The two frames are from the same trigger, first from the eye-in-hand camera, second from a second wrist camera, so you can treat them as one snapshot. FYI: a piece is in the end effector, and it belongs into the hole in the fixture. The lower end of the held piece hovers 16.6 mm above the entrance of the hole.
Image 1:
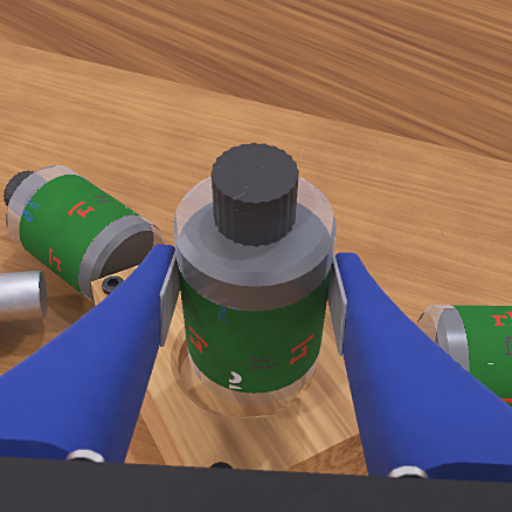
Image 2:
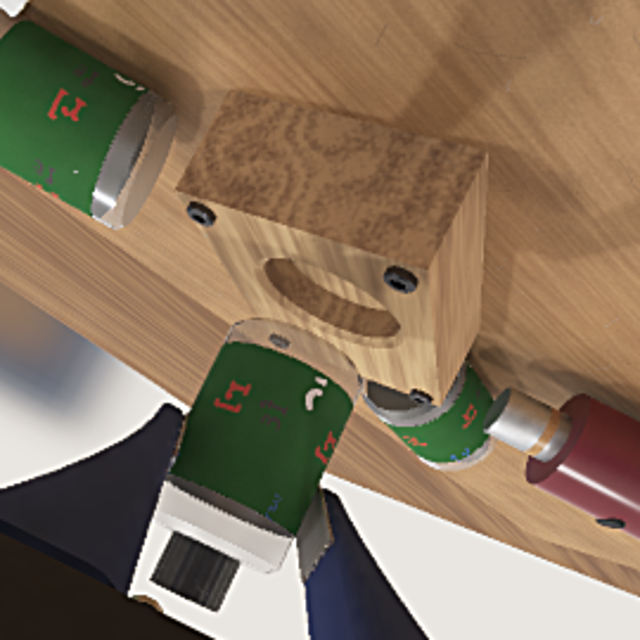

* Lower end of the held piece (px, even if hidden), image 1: [253, 350]
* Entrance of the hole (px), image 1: [243, 356]
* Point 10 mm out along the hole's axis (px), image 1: [244, 333]
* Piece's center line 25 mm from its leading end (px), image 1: [254, 290]
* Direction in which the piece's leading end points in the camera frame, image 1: [0.01, 0.65, 0.76]
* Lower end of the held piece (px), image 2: [299, 352]
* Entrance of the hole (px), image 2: [327, 306]
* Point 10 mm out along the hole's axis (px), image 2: [309, 340]
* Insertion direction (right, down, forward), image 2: [0.46, -0.88, 0.08]
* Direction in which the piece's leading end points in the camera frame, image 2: [0.43, -0.89, 0.16]
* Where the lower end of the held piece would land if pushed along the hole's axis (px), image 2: [331, 290]
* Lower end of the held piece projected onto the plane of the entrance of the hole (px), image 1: [251, 388]
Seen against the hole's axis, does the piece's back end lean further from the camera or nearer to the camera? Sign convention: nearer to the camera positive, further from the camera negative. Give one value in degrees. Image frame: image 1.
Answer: 5
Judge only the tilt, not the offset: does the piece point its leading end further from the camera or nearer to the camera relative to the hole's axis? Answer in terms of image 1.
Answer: Further
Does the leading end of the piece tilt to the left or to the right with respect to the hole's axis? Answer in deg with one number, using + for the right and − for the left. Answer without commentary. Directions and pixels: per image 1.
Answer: 1
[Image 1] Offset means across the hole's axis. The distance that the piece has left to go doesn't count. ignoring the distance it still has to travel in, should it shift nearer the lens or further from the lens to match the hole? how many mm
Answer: further from the lens, 10.8 mm
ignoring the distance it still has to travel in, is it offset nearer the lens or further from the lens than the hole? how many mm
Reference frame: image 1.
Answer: nearer the lens, 10.8 mm
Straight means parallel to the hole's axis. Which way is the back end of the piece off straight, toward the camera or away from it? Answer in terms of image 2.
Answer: Toward the camera, by 5°.
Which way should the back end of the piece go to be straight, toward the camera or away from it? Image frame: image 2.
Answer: Away from the camera, by 5°.
